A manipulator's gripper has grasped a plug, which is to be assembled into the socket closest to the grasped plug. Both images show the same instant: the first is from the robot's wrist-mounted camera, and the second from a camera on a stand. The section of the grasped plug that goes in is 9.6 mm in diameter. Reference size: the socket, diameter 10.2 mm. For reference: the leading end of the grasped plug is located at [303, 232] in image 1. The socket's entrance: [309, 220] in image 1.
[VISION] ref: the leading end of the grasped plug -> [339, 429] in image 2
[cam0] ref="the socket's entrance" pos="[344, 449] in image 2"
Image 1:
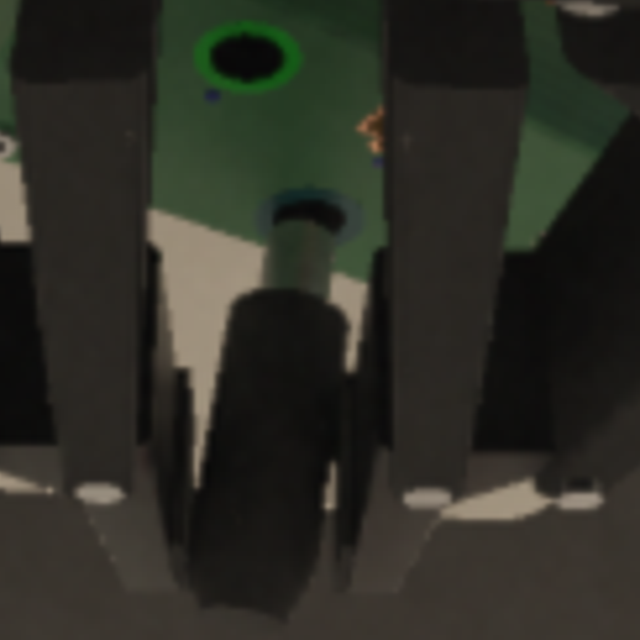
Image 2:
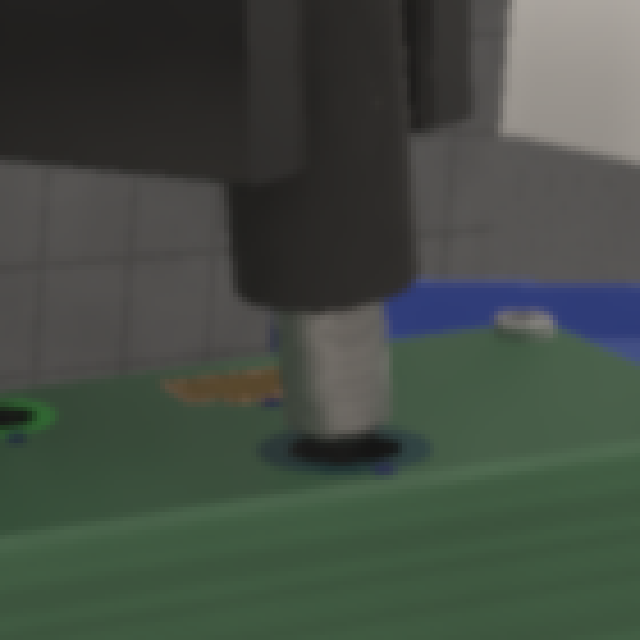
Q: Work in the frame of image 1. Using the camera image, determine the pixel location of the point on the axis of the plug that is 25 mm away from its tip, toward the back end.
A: [277, 394]

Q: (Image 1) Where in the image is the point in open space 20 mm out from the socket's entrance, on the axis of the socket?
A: [309, 347]

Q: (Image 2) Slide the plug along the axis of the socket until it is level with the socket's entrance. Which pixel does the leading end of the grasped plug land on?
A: [339, 451]

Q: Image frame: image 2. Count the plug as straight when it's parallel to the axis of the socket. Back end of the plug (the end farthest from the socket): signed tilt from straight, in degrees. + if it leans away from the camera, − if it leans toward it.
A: -7°

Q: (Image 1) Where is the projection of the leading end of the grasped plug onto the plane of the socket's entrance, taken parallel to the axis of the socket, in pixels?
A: [303, 219]

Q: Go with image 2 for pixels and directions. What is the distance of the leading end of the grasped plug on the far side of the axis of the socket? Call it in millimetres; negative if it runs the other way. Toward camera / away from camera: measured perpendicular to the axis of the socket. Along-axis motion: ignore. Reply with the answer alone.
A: -0.7

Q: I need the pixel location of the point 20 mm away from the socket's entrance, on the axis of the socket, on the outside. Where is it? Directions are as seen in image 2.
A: [341, 226]

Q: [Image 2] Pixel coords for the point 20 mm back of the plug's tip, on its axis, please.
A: [320, 213]

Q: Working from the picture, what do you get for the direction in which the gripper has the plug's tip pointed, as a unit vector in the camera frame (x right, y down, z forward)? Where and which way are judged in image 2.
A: [0.08, 0.96, 0.27]

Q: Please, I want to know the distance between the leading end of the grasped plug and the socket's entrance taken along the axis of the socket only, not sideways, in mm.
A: 2.0

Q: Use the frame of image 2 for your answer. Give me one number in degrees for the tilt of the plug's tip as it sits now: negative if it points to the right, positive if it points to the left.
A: -4°

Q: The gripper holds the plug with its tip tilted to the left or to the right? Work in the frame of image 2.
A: The tip is tilted to the right.
